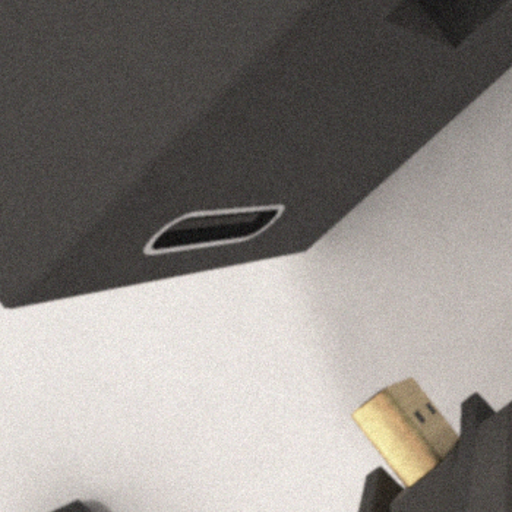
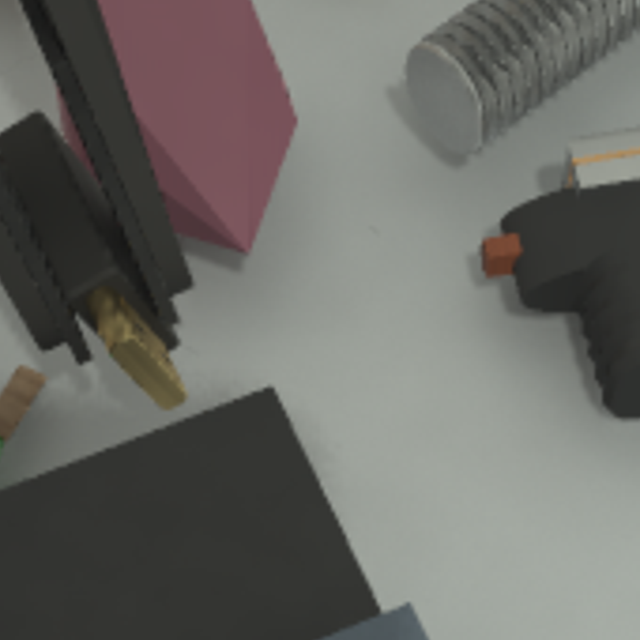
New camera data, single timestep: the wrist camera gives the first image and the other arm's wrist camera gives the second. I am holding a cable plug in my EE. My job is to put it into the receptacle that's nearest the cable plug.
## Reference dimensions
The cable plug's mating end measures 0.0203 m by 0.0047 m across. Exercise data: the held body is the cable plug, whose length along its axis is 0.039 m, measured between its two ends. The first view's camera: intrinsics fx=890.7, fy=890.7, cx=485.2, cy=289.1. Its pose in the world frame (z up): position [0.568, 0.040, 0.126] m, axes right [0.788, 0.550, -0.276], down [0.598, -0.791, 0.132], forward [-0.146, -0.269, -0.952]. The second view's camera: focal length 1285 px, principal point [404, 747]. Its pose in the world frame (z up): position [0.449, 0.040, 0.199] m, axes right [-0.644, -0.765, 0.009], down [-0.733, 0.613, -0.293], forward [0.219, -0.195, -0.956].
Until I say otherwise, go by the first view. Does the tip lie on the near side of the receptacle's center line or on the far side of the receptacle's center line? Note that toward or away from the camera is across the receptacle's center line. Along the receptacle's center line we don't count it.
Far side
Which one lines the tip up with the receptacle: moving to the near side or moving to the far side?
Near side
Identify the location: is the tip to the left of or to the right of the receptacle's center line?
Right
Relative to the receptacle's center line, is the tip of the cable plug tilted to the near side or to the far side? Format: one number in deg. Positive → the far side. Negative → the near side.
0
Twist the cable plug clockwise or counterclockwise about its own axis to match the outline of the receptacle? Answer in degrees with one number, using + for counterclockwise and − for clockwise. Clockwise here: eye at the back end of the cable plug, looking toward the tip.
+16
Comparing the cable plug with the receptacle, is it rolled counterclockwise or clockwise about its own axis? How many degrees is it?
Clockwise, 16°
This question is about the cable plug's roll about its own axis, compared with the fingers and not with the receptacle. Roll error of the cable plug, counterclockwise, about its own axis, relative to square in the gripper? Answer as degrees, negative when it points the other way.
-11
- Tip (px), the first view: [383, 393]
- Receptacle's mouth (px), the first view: [220, 227]
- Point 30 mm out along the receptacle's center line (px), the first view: [390, 453]
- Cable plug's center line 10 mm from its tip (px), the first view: [440, 467]
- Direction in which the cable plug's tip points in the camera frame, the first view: [-0.62, -0.78, 0.07]
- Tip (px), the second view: [150, 376]
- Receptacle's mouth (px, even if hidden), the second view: [221, 499]
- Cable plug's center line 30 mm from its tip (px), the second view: [75, 217]
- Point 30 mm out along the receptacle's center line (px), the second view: [141, 325]
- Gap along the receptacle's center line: 2.45 cm
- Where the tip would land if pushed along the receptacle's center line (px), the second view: [214, 517]
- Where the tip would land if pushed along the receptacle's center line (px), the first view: [249, 216]
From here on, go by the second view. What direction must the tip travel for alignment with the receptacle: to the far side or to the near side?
Near side
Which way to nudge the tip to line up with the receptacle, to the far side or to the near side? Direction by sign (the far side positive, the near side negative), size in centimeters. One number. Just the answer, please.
-0.38
